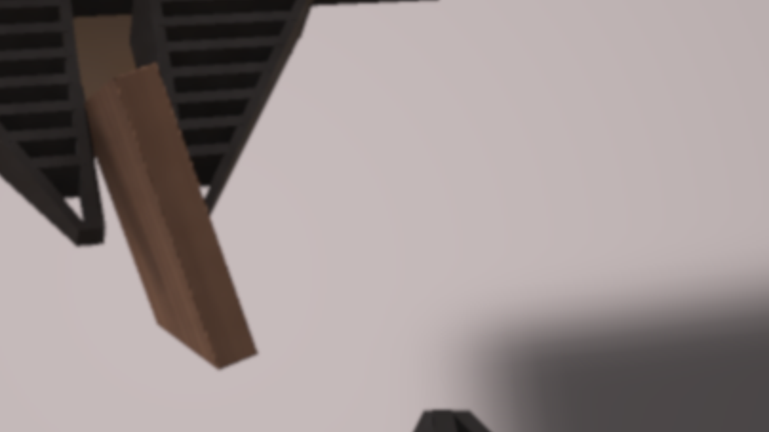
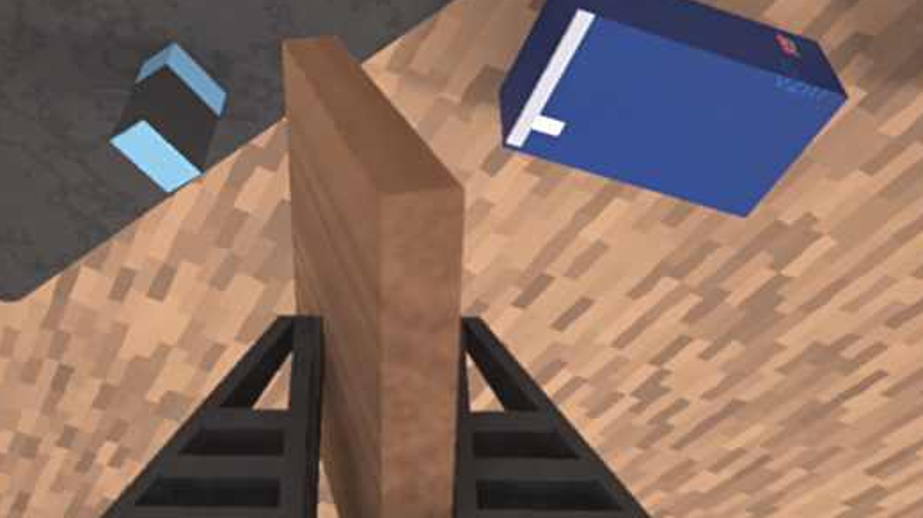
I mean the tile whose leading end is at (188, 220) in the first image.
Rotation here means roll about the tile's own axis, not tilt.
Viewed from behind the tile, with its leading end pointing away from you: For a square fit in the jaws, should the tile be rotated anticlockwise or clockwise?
anticlockwise
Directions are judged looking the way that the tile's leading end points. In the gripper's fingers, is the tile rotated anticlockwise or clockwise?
clockwise
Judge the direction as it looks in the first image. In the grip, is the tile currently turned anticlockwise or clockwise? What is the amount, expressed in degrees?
anticlockwise, 15 degrees
